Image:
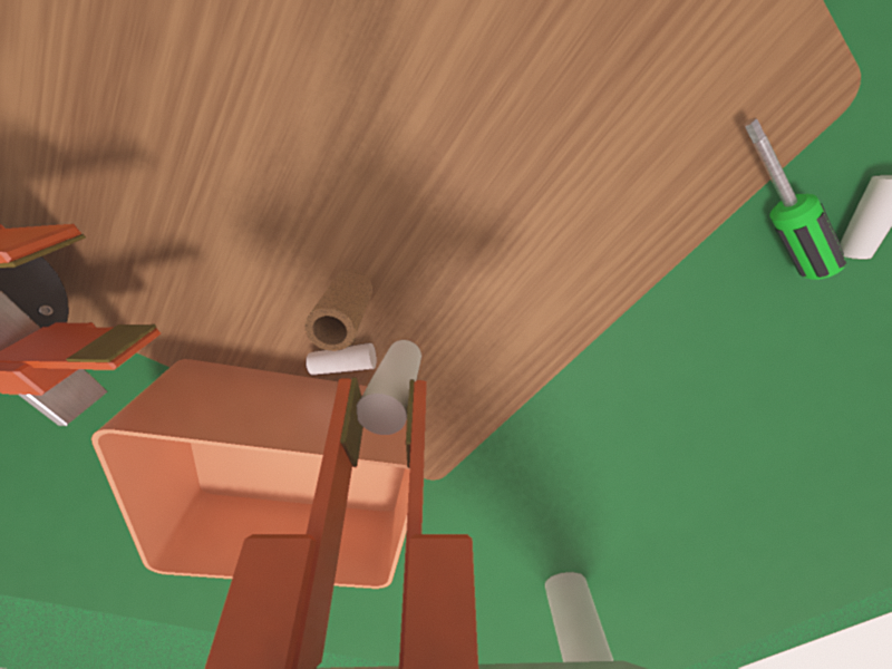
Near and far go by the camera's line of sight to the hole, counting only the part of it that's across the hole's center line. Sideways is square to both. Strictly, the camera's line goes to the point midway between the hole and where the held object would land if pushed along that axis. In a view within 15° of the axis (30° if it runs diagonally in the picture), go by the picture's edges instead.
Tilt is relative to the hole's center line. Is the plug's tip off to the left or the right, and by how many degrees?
The right, 8°
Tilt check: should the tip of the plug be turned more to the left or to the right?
left
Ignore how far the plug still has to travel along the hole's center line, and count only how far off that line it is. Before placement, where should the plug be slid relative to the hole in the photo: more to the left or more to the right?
It should be slid more to the left.
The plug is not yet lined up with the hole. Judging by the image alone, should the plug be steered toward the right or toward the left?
Toward the left
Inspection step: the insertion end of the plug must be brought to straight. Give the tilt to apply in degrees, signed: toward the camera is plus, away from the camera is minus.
3°
